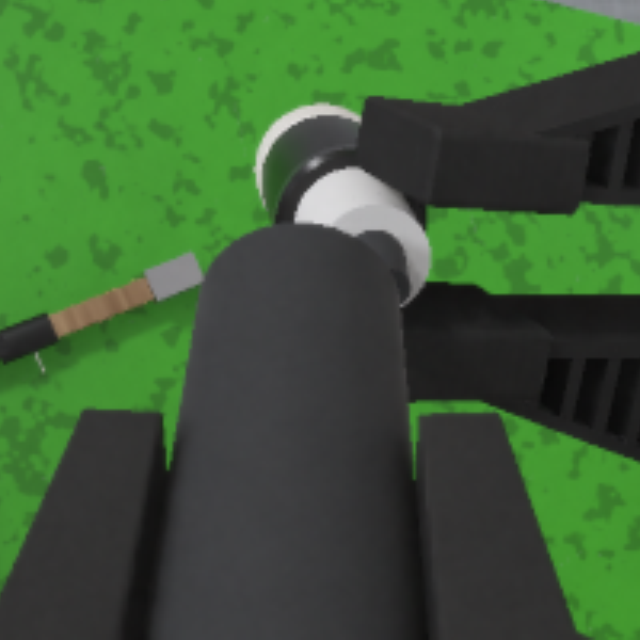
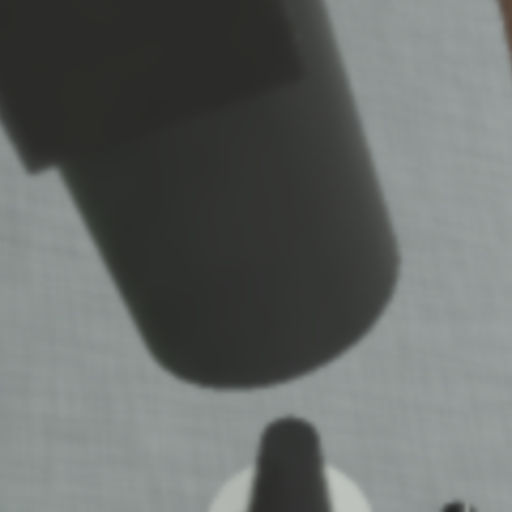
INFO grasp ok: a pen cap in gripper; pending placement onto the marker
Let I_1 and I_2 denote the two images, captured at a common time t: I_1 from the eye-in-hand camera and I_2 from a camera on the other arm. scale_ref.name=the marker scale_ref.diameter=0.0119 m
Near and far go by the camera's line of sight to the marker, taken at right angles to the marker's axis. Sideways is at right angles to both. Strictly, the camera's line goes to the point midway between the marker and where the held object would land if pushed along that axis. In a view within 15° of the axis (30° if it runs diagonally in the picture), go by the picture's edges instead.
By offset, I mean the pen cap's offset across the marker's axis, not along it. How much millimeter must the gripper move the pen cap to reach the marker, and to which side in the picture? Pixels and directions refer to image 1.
7.5 mm to the right
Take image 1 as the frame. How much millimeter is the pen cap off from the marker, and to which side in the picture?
7.5 mm to the left
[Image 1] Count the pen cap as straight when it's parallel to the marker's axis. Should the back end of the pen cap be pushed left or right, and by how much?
Right, 12°
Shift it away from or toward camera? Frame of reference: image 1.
Away
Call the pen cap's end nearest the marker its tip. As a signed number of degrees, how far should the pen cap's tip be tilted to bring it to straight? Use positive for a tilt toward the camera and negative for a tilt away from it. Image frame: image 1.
-11°
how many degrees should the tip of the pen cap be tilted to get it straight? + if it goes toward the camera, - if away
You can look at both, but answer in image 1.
-11°
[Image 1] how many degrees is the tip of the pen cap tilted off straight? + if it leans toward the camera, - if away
+11°
